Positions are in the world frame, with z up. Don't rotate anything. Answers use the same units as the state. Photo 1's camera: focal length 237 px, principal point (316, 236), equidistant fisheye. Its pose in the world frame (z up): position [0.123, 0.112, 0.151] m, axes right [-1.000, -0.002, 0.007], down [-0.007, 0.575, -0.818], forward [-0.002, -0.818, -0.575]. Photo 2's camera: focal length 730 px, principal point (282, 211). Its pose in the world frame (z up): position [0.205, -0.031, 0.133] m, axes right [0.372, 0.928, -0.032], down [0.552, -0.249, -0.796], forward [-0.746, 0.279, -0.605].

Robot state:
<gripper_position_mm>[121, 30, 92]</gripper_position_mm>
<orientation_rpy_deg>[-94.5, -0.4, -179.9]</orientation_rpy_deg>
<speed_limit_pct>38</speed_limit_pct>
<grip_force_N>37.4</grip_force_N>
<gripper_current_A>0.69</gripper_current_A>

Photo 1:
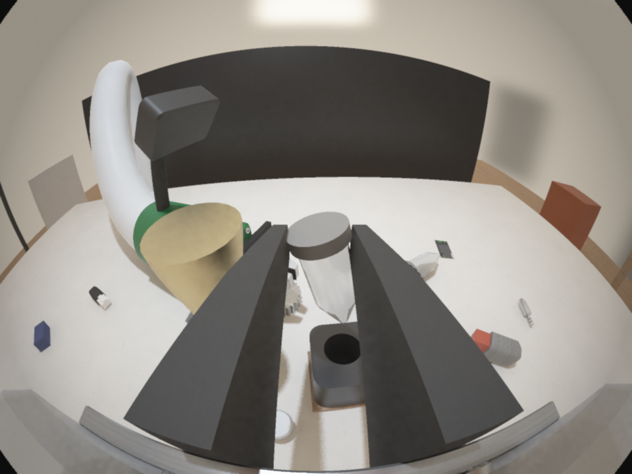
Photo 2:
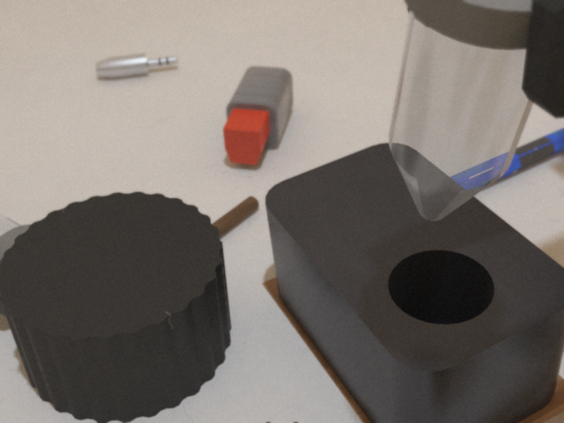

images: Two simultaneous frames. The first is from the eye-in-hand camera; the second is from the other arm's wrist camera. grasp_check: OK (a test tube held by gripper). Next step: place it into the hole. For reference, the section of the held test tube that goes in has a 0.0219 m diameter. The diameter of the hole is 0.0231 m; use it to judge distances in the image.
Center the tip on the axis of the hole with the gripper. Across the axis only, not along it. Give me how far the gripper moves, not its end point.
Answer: [-1, 4, 0]
